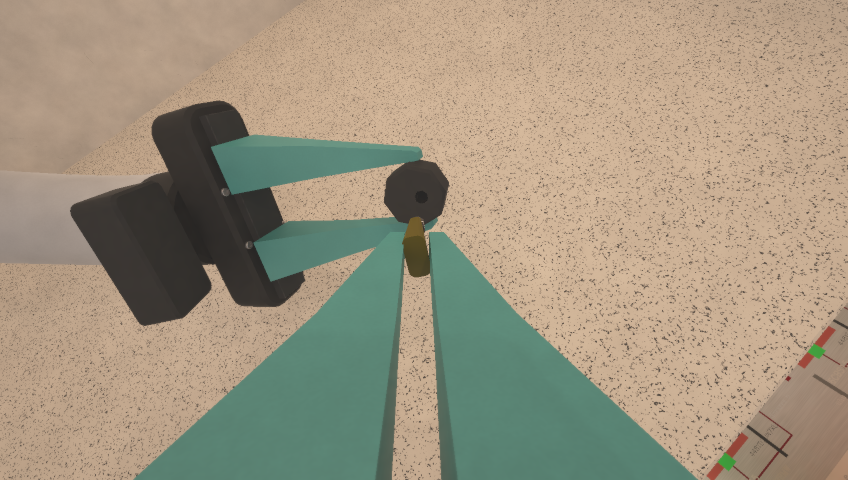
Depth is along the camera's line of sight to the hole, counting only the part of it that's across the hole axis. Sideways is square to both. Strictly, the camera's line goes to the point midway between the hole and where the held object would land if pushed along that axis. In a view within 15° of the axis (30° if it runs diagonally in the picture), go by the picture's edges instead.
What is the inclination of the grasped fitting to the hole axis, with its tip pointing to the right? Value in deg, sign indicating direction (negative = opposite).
-8
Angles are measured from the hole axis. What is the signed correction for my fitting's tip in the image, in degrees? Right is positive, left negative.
8°
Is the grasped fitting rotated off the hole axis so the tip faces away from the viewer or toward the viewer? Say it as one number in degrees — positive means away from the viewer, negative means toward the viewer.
7
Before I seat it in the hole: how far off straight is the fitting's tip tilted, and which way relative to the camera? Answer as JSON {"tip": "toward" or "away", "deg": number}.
{"tip": "away", "deg": 7}
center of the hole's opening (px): (421, 197)
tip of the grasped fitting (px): (416, 223)
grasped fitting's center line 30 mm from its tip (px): (416, 254)
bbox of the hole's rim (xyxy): [414, 191, 427, 203]
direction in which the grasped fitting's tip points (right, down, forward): [-0.02, -0.38, 0.92]
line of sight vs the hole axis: 21°
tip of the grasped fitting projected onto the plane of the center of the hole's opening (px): (428, 199)
